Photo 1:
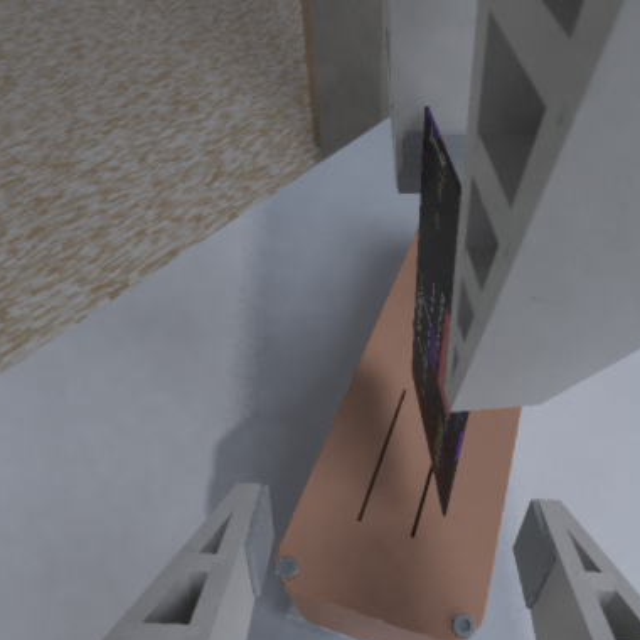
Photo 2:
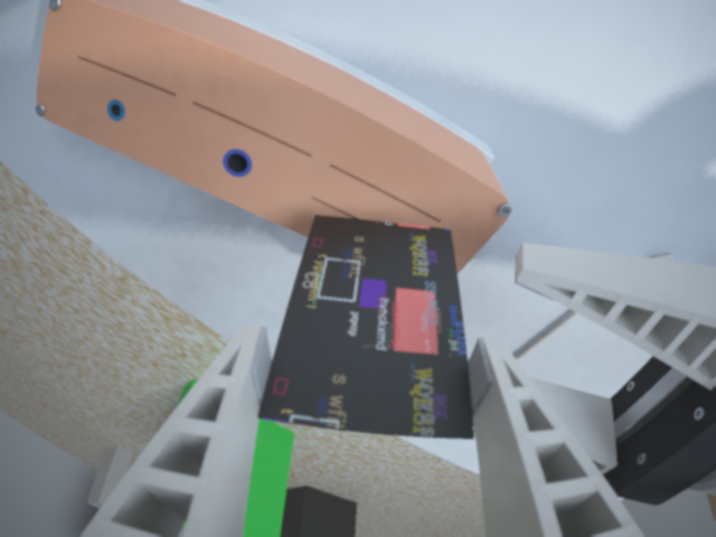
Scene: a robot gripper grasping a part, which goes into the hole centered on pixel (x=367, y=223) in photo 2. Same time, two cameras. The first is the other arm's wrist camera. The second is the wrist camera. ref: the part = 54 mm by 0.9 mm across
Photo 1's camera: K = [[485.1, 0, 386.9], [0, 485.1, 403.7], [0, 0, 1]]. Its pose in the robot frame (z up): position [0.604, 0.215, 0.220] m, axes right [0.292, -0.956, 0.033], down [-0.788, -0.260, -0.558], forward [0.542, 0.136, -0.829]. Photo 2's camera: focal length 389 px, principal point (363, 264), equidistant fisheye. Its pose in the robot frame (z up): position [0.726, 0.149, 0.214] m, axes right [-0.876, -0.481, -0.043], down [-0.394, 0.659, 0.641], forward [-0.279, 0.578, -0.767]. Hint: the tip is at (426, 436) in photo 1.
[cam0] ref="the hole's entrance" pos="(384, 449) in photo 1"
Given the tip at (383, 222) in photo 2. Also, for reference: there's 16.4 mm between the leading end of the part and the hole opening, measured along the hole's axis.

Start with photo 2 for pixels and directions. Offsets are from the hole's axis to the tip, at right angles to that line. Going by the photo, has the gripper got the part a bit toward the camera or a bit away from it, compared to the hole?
A bit toward the camera, 12.2 mm.

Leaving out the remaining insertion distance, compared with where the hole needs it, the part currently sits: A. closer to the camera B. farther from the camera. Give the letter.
A

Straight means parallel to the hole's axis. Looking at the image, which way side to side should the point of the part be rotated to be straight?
Left

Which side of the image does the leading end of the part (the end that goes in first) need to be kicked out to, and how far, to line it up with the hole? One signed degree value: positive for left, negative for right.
2.2°

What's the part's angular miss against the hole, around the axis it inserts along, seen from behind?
24.8 degrees counterclockwise

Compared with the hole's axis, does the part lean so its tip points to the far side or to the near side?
near side

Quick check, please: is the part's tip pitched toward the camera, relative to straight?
Yes

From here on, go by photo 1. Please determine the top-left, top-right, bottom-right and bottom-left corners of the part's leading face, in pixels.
(412, 375), (414, 374), (444, 511), (441, 512)

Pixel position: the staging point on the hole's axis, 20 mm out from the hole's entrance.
(385, 419)

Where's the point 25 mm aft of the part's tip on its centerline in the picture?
(432, 389)

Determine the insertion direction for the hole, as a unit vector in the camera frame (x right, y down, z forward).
[-0.03, 0.56, 0.83]

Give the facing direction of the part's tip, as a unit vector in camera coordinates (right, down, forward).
[0.01, 0.58, 0.81]

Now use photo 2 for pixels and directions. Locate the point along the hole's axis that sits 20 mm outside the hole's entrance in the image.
(365, 251)

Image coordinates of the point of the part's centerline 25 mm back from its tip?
(380, 264)

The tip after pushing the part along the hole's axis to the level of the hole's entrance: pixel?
(383, 200)

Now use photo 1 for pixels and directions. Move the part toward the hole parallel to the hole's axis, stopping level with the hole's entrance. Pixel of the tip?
(422, 460)
